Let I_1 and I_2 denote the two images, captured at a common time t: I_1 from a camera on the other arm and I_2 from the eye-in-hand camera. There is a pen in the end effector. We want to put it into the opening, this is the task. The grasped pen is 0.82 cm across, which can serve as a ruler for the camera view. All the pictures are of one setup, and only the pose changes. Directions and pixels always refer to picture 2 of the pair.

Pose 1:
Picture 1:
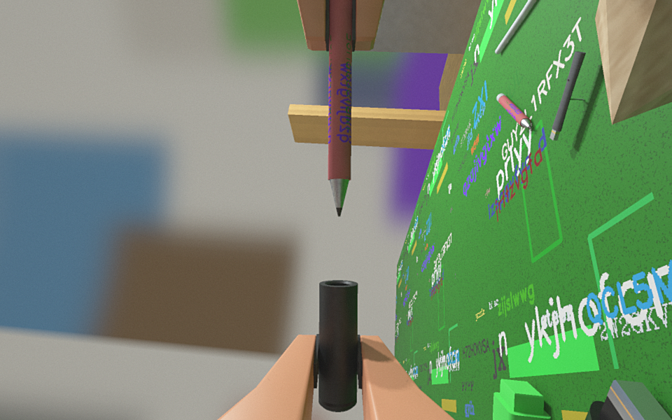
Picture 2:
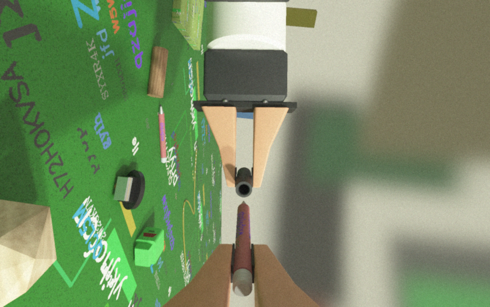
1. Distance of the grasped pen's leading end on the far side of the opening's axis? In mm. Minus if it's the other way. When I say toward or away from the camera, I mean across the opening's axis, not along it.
0
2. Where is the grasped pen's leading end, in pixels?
(243, 201)
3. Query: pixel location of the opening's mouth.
(243, 189)
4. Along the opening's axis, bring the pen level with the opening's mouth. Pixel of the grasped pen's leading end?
(243, 189)

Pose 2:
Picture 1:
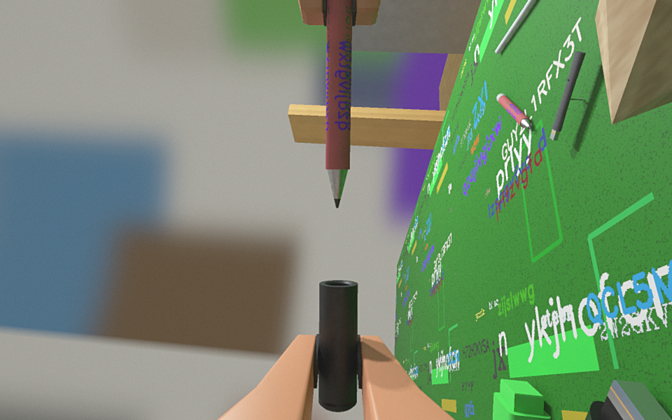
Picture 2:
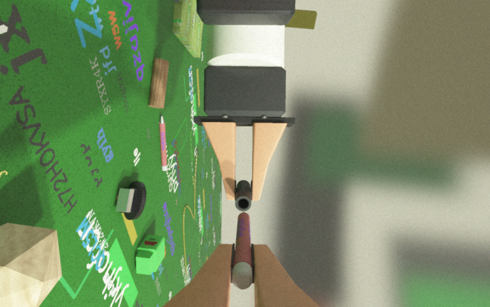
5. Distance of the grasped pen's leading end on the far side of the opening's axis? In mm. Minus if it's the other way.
-5
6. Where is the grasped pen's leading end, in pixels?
(243, 212)
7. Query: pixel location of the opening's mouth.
(243, 203)
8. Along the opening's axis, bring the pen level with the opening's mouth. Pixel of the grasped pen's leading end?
(244, 198)

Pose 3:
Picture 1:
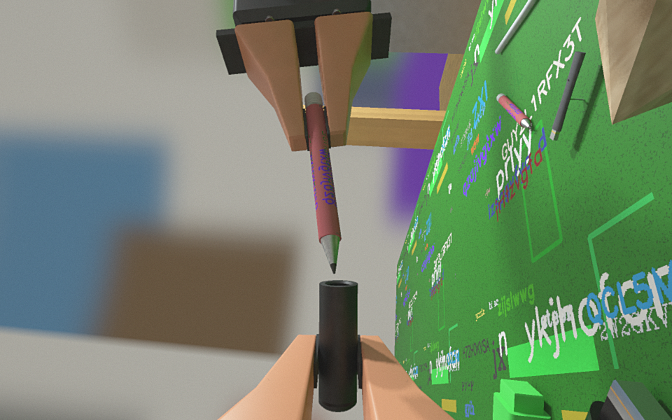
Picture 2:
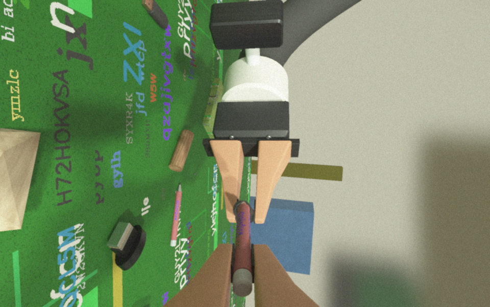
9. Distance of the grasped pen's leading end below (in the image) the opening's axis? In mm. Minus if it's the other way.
-5
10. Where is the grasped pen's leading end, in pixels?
(243, 201)
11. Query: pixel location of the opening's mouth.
(241, 209)
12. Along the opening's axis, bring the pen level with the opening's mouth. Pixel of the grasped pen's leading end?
(244, 202)

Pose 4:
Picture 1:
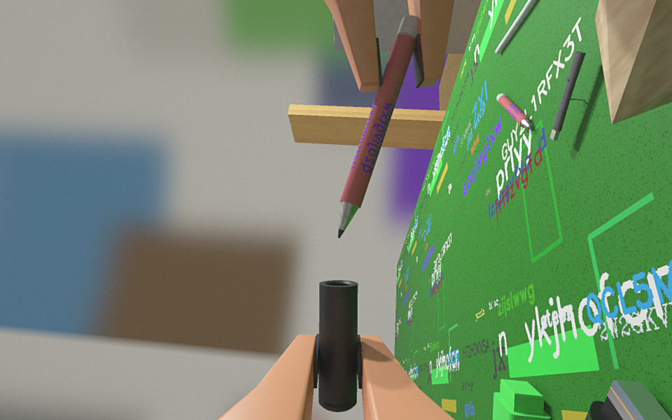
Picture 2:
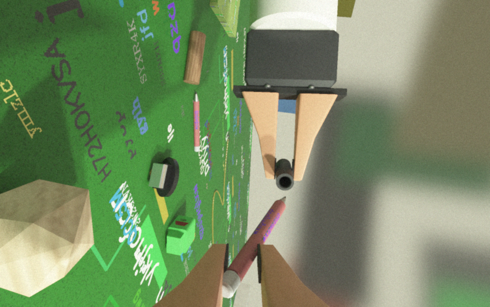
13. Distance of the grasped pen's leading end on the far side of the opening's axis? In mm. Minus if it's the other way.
5
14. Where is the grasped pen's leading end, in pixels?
(285, 196)
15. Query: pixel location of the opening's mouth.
(284, 182)
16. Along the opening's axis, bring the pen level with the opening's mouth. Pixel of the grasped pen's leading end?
(284, 188)

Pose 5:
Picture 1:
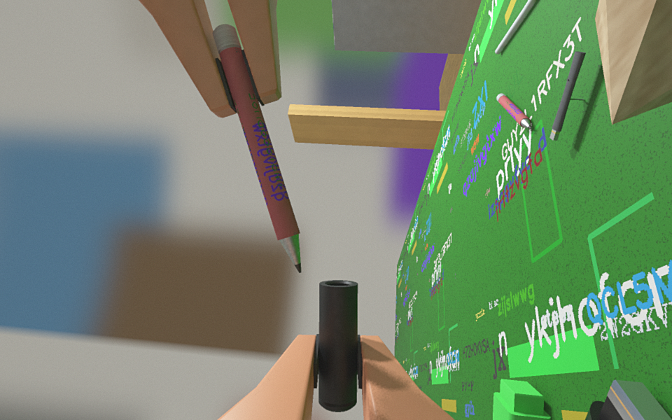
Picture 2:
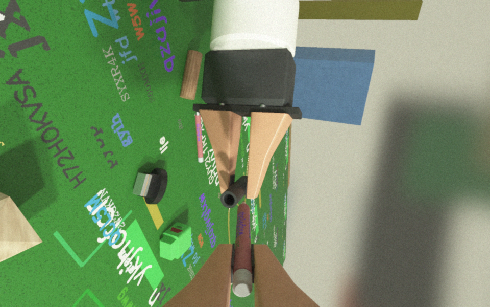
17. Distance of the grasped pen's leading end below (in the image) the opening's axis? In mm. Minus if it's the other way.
-2
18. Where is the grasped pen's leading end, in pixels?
(243, 201)
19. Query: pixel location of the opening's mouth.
(228, 199)
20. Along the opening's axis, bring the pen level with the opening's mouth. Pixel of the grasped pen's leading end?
(245, 199)

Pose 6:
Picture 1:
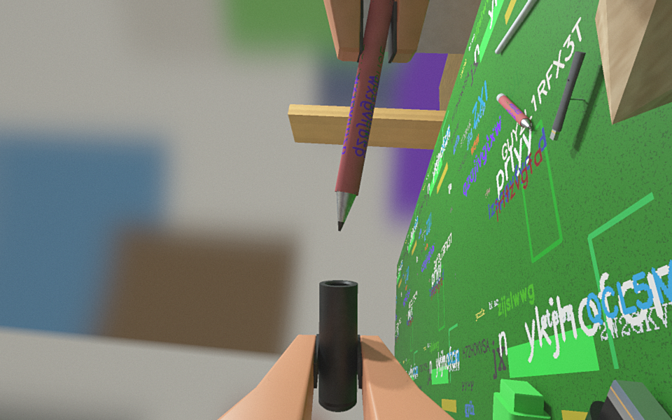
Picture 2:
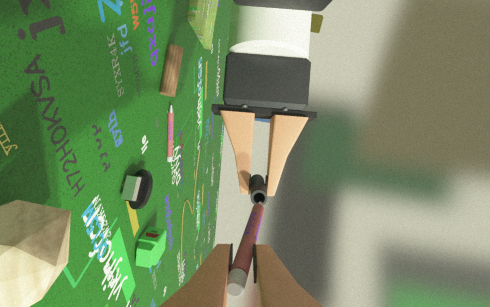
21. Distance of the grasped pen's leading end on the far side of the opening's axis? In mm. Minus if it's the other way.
-5
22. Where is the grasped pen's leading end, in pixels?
(260, 201)
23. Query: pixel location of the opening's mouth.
(259, 198)
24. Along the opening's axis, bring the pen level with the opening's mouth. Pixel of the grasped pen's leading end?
(259, 192)
